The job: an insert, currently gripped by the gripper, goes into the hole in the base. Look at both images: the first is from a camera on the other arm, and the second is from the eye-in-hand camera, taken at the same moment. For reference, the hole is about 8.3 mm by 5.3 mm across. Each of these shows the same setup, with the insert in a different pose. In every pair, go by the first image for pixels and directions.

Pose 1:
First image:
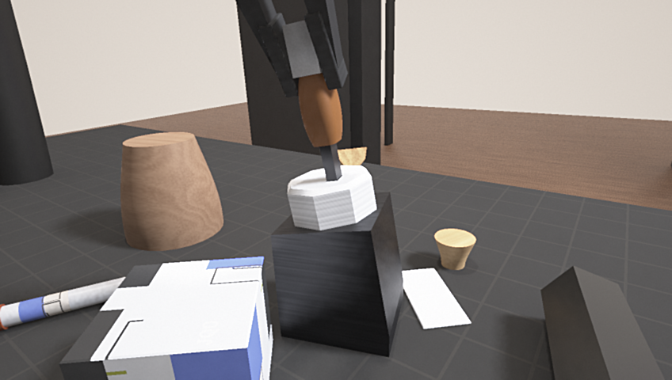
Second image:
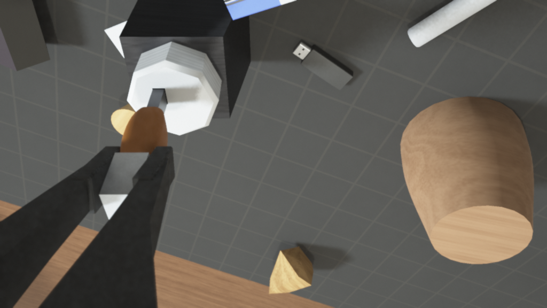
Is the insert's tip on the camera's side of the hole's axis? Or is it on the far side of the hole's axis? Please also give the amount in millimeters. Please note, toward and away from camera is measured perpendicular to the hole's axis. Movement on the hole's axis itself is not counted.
0 mm
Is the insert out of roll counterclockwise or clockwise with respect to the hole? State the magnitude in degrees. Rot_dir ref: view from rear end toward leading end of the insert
0.0°
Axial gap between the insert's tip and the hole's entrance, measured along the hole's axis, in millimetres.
0 mm

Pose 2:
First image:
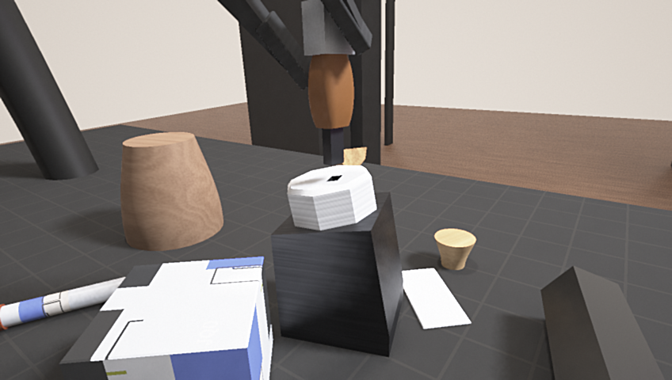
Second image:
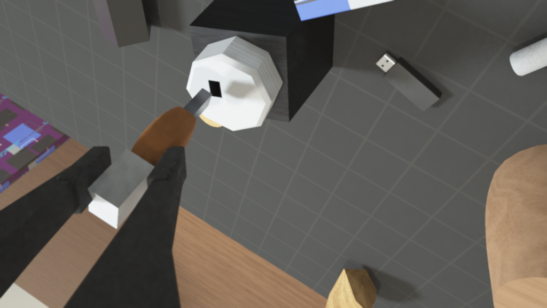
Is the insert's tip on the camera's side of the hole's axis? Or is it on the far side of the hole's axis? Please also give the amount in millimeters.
1 mm to the camera's side
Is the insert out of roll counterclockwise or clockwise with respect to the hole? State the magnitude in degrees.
24.9° clockwise
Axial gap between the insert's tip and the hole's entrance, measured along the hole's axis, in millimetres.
7 mm

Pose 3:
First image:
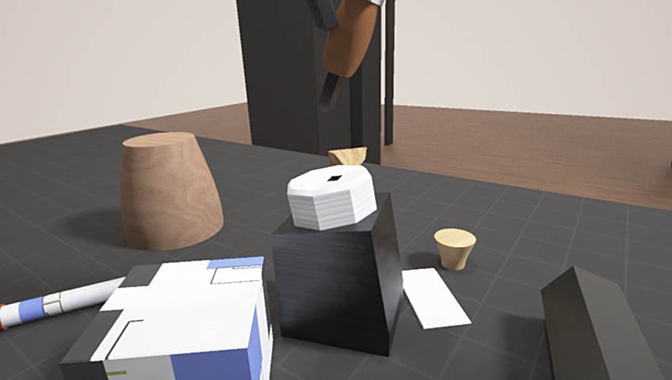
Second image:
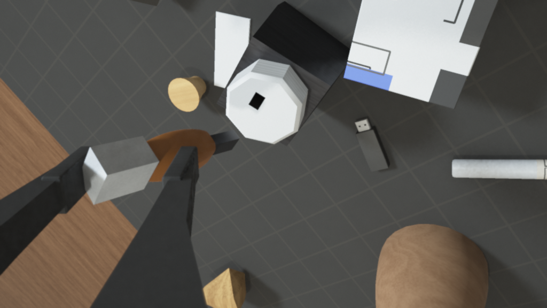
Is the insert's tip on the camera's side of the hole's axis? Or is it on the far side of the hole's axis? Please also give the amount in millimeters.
3 mm to the far side
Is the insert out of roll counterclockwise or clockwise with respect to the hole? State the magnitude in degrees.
2.7° clockwise
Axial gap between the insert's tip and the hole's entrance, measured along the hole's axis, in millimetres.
29 mm

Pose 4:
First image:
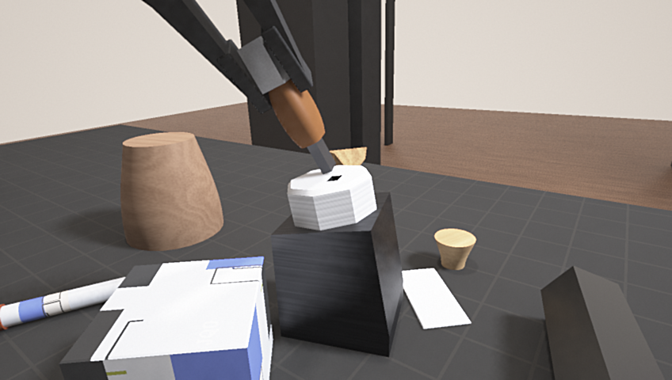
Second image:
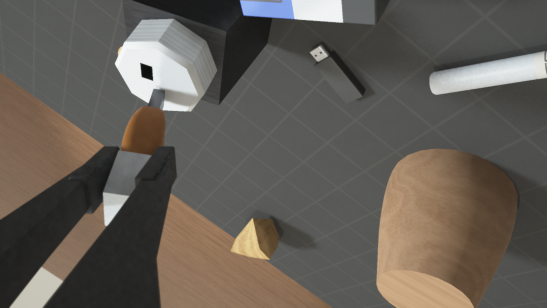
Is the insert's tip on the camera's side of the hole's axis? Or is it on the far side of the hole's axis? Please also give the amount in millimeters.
12 mm to the far side
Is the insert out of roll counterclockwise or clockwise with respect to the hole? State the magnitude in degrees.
1.4° clockwise
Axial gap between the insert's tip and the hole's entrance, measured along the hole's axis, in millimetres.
1 mm

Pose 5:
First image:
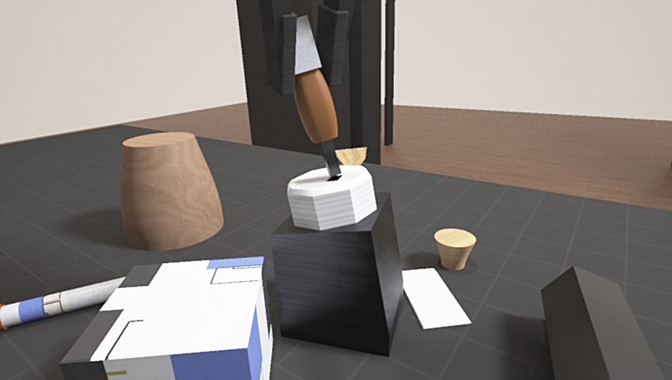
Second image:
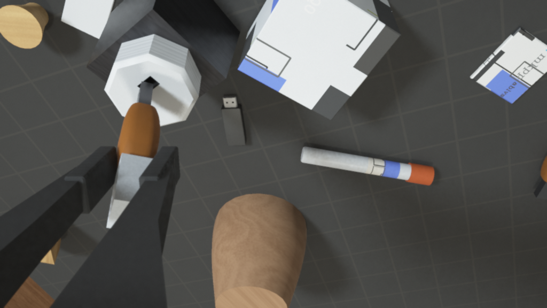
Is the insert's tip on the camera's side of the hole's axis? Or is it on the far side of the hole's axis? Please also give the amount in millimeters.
1 mm to the far side
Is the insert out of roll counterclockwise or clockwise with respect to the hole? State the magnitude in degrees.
29.0° counterclockwise
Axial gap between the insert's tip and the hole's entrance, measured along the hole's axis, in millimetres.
2 mm
